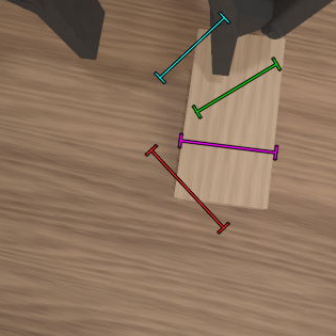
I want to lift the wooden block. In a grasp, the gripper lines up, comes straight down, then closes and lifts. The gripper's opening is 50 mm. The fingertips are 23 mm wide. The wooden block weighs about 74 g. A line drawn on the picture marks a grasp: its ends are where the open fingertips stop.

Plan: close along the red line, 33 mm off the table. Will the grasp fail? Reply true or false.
true
